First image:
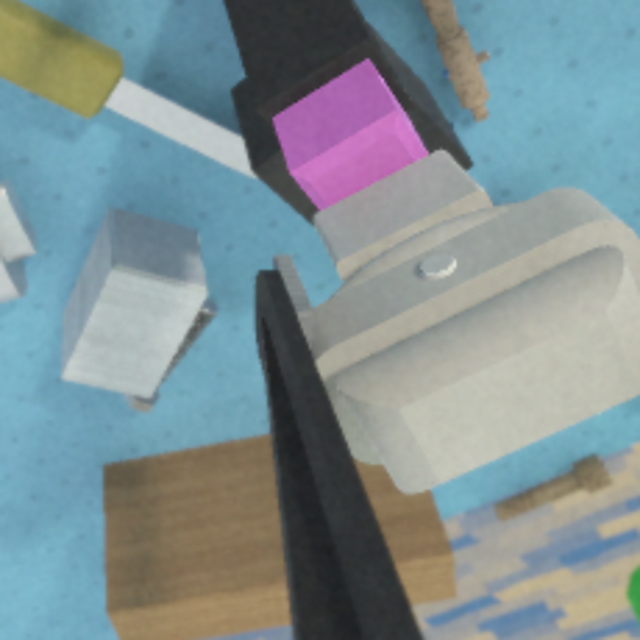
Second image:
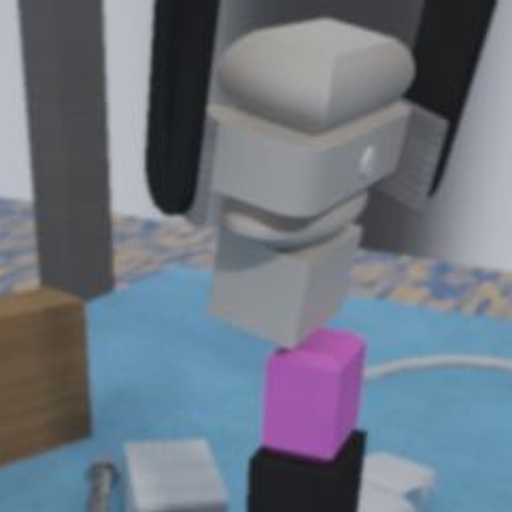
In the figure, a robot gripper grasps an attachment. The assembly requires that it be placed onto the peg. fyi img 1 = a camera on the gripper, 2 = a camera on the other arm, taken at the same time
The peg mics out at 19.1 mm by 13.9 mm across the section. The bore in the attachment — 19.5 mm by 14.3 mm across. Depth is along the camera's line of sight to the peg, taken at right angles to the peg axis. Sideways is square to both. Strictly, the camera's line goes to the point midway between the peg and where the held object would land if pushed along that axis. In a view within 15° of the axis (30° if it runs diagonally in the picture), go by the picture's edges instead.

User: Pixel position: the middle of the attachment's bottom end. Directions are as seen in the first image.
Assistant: (398, 225)
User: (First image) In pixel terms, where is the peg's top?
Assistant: (366, 177)
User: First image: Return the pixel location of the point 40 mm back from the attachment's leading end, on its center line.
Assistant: (497, 368)
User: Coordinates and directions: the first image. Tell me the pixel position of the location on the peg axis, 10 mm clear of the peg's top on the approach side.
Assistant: (382, 215)
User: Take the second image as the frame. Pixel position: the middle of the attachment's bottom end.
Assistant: (277, 311)
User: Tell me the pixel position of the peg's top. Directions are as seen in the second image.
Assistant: (319, 339)
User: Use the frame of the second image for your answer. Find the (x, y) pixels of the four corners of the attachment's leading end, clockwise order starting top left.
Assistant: (204, 314), (264, 276), (344, 308), (291, 351)
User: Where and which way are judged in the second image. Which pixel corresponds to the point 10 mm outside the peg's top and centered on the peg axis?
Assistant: (323, 286)
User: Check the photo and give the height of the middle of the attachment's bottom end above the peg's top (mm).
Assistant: 4.1 mm
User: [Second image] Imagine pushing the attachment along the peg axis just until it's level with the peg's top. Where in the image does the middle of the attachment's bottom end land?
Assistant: (276, 332)
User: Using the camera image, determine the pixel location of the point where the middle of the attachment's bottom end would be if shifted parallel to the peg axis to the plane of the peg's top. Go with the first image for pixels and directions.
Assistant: (391, 210)
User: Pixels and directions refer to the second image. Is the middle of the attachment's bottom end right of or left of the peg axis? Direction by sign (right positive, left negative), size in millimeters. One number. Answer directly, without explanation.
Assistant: -8.2
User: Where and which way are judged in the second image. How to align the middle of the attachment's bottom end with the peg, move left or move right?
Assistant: Right
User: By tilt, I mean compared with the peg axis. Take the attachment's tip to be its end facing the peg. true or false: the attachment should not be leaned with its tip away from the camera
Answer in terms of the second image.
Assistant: true
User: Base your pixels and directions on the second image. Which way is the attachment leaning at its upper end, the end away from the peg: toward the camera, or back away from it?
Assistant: Toward the camera
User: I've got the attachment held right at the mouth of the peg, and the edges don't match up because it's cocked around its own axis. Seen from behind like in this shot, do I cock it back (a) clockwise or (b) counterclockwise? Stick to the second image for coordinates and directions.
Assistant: b
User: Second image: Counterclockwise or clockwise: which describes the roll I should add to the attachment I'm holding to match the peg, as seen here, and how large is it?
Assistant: Counterclockwise, 6.9°.
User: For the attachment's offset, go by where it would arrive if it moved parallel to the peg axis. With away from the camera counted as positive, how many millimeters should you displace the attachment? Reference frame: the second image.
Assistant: -2.4 mm
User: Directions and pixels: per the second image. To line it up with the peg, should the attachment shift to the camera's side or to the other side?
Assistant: the camera's side
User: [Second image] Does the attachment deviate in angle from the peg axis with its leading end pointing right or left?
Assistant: Left
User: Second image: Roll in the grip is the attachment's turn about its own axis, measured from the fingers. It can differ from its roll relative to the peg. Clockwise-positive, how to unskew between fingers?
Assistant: +29.4°
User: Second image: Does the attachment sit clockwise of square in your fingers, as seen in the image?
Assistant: No
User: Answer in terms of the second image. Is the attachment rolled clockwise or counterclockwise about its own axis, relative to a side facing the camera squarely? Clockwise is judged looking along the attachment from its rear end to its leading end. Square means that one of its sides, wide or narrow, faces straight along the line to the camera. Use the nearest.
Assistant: Clockwise
